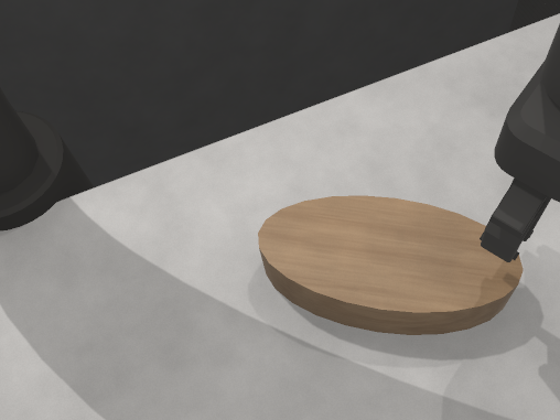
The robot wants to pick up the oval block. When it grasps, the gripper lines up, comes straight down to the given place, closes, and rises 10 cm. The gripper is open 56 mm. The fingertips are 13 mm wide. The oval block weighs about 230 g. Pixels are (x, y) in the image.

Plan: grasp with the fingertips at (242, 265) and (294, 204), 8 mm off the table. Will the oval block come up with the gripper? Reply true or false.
false
